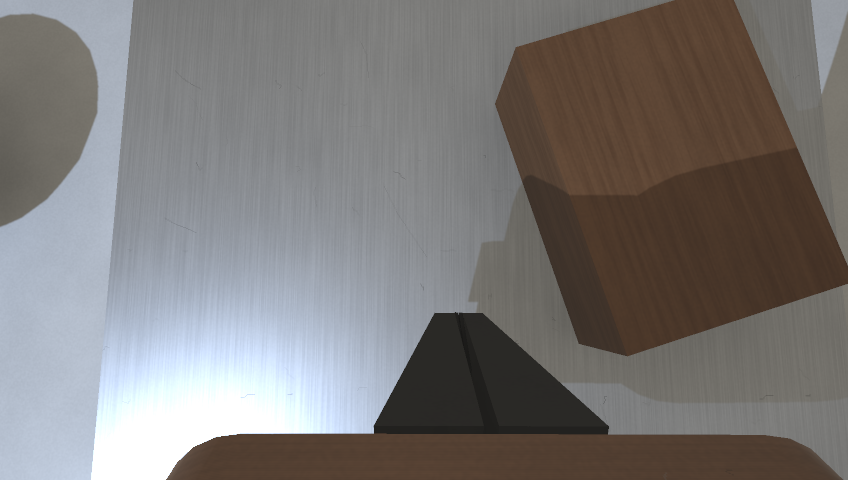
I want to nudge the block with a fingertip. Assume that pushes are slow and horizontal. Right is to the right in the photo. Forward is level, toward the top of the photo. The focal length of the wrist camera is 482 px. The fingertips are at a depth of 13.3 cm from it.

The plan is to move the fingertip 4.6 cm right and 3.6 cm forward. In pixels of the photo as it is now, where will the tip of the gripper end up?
(618, 205)

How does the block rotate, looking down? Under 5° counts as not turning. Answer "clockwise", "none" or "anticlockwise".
none

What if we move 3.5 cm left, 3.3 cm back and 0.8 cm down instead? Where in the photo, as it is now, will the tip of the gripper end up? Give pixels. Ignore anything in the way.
(331, 451)

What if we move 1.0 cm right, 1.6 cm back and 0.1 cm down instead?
(495, 393)

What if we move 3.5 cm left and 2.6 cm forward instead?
(331, 242)

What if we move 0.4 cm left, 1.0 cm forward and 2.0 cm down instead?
(440, 299)
